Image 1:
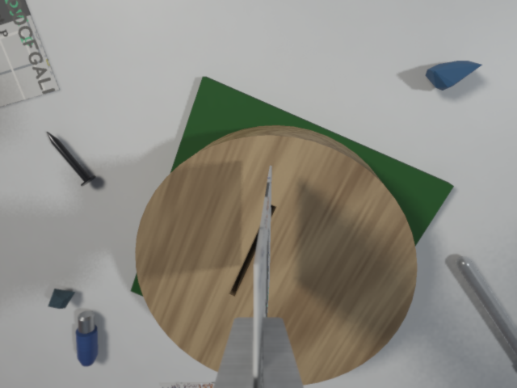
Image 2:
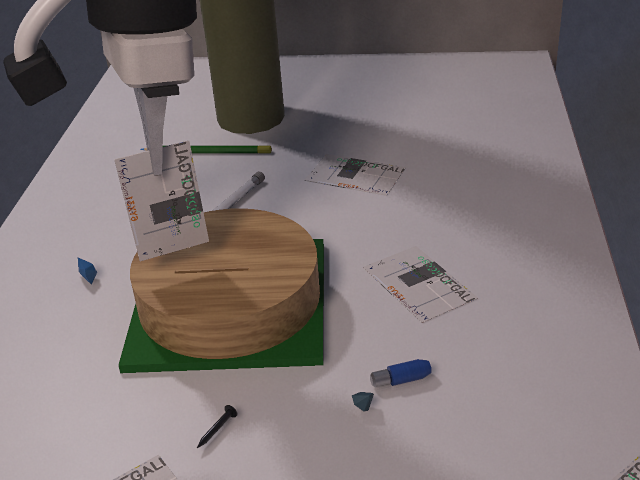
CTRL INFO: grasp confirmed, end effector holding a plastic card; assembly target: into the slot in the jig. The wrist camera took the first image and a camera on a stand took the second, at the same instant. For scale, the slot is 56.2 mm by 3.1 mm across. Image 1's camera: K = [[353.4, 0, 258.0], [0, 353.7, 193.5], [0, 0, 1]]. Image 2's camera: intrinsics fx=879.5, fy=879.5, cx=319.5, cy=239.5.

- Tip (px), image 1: (269, 226)
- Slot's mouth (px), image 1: (251, 253)
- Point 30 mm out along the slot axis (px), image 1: (242, 285)
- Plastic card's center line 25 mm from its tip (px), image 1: (267, 251)
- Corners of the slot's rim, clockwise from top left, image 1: (270, 204), (276, 207), (234, 296), (229, 294)
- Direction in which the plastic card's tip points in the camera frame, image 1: [0.06, -0.29, 0.96]
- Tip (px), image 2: (174, 251)
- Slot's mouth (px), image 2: (211, 270)
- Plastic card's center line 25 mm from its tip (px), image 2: (168, 223)
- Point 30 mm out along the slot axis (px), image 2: (206, 238)
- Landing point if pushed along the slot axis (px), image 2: (178, 271)
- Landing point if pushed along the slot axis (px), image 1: (272, 211)
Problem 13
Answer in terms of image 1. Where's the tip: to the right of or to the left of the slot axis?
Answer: Right
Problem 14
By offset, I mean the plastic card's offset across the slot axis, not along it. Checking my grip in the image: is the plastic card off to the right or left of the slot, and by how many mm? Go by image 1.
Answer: Right, 5.1 mm
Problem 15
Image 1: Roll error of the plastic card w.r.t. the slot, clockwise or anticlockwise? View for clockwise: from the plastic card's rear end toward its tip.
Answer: Anticlockwise
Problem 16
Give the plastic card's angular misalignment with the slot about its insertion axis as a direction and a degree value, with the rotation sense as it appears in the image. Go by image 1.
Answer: anticlockwise 22.1 deg
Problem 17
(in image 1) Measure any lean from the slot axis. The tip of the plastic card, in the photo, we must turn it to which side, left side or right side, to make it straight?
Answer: right
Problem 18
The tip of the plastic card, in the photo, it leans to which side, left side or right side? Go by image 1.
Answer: left
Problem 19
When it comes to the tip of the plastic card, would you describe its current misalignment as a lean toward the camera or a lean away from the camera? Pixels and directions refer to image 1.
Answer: Away
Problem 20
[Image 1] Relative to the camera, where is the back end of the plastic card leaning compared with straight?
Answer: Toward the camera
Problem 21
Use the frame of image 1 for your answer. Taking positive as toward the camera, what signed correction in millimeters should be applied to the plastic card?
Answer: -25.3 mm
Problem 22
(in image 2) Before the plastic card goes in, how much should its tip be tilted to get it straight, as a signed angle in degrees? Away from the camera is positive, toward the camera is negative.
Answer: +2.6°
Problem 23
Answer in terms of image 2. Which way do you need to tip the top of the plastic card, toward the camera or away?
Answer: toward
